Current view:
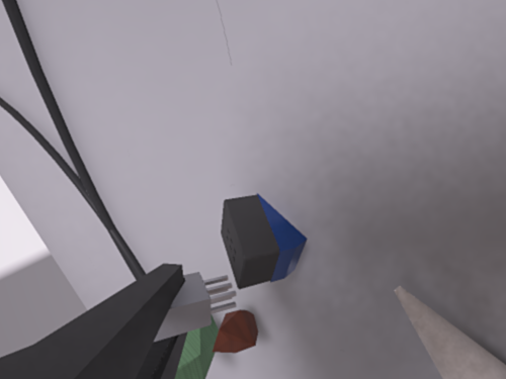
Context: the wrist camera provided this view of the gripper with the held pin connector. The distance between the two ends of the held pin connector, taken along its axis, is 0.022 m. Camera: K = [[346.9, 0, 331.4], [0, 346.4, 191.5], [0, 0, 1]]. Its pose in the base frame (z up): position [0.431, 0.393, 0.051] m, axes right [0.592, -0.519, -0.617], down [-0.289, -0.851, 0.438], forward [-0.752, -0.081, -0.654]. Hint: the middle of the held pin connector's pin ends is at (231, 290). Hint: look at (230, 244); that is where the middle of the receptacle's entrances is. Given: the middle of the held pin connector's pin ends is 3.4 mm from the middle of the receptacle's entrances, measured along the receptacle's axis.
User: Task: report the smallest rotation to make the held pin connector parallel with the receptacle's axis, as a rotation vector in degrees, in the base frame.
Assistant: [1, -3, 1]
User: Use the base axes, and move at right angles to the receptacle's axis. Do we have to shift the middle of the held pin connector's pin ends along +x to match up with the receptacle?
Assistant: no
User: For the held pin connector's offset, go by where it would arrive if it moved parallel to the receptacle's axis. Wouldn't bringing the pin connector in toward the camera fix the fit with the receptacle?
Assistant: No
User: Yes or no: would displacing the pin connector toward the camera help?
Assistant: No
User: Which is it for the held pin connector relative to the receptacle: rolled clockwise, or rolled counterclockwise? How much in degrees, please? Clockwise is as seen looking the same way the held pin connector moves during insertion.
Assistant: 26° counterclockwise
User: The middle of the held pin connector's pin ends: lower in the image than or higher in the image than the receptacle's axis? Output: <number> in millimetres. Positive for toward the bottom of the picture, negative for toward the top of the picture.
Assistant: 12
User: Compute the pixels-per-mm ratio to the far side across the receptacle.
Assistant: 0.7
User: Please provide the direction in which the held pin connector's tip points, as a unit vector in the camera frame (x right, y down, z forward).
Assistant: [0.85, -0.11, 0.52]
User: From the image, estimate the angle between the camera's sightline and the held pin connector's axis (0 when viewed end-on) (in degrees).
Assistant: 77
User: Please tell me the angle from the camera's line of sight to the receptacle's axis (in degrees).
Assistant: 79
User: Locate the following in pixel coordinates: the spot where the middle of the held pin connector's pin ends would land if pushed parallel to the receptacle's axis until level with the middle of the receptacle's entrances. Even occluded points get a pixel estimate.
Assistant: (244, 287)
